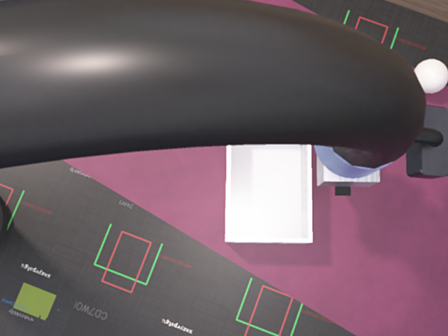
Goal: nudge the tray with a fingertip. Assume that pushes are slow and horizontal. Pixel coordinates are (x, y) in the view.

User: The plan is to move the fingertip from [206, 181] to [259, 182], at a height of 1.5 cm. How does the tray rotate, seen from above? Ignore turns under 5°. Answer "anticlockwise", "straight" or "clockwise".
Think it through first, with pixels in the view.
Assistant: In the view, it goes mostly right.
The center of mass is at [266, 183].
The push's line passes through the center of mass.
Pushing right, through the center of mass, slides it with almost no turn.
Answer: straight
